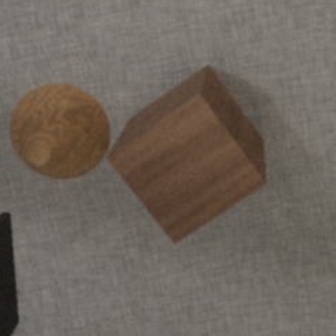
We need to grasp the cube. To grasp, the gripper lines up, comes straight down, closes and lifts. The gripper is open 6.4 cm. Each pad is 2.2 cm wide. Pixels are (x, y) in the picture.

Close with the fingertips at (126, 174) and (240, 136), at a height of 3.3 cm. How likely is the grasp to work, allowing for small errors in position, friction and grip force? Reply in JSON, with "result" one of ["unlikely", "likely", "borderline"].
{"result": "unlikely"}
